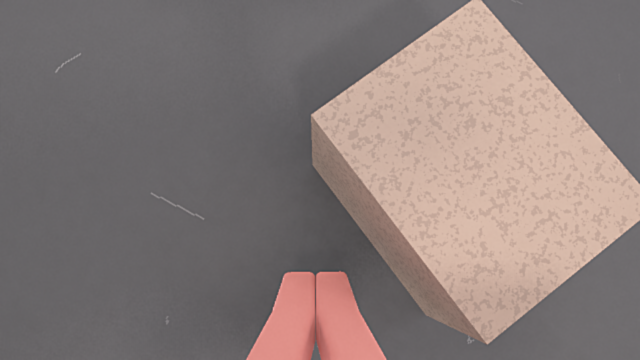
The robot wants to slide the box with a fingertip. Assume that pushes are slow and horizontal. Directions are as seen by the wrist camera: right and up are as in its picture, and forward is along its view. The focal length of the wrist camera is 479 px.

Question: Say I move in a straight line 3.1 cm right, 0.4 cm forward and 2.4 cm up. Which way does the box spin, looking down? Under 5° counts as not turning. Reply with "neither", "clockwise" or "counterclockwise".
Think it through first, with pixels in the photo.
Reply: The push goes from (315, 290) to (411, 211).
In the photo, it goes mostly right.
The center of mass is at (447, 180).
The push's line passes through the center of mass.
Pushing right, through the center of mass, slides it with almost no turn.
Answer: neither

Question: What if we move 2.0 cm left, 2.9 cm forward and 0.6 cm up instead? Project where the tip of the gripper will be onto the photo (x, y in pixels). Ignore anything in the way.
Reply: (263, 255)

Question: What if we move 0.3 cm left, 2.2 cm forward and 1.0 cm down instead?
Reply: (307, 304)

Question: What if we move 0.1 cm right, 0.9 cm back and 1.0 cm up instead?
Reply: (318, 262)
